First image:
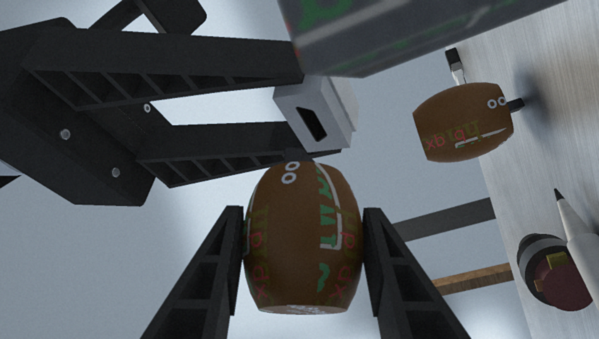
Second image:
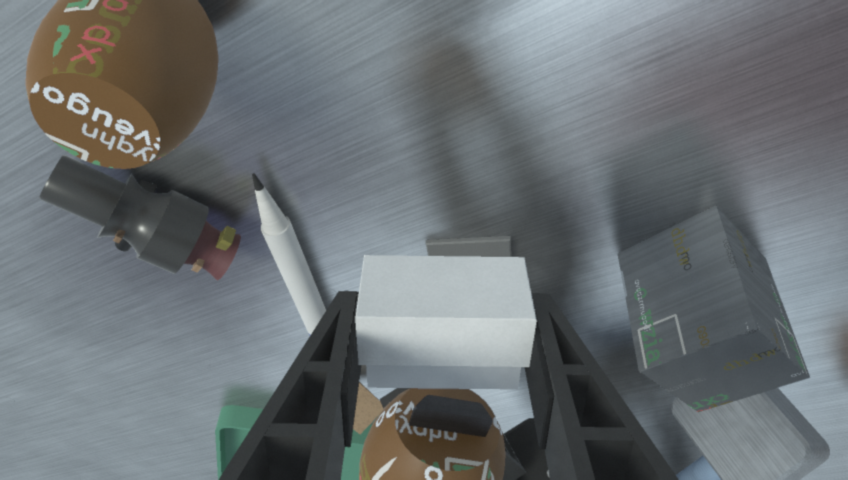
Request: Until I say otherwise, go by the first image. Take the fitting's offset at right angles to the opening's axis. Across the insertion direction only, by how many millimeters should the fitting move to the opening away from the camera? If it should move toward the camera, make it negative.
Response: +3.3 mm
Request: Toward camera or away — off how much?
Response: 3.3 mm toward the camera.
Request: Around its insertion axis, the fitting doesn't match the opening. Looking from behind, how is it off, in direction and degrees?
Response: Counter-clockwise by 1.7°
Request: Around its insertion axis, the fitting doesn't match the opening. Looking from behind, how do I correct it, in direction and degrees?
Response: Clockwise by 1.7°
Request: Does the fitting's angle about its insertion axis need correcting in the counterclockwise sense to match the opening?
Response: No.
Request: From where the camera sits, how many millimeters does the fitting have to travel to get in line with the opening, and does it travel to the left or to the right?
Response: 1.7 mm, to the right
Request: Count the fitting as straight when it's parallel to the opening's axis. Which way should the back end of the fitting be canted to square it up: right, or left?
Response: It should be canted left.
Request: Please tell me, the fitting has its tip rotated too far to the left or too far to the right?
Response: Too far to the left.
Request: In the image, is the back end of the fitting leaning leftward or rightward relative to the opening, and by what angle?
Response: Rightward, 8.5°
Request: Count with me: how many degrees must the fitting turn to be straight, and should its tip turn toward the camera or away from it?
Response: 7.8 degrees, away from the camera.
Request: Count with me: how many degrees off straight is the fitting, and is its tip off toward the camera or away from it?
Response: 7.8 degrees, toward the camera.
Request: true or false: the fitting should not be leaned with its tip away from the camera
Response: false
